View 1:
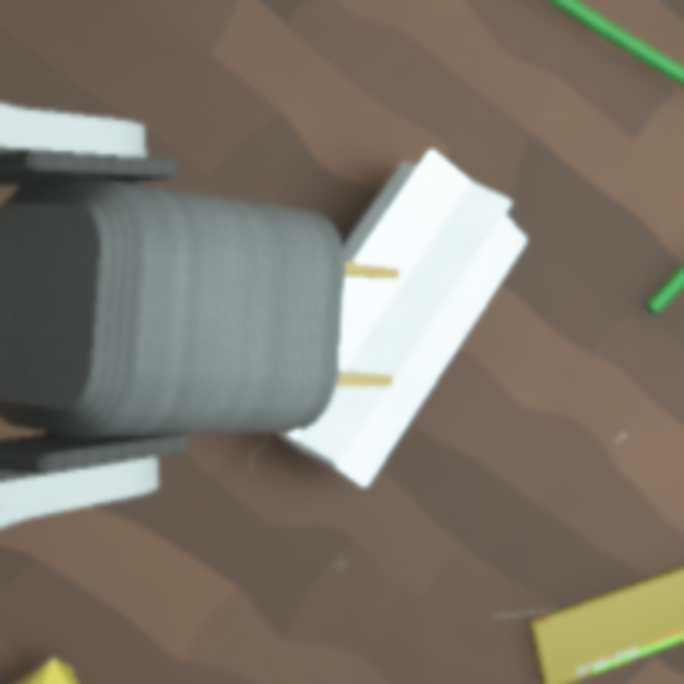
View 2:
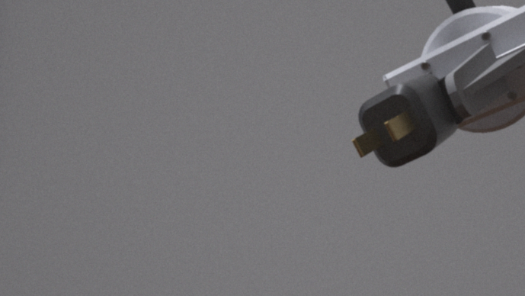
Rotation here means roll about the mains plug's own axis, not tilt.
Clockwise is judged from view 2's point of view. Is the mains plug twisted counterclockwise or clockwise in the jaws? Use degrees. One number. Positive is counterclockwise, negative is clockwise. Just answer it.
3
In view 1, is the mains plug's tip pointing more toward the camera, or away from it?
Away
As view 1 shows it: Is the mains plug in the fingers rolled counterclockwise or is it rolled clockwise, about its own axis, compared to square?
Clockwise
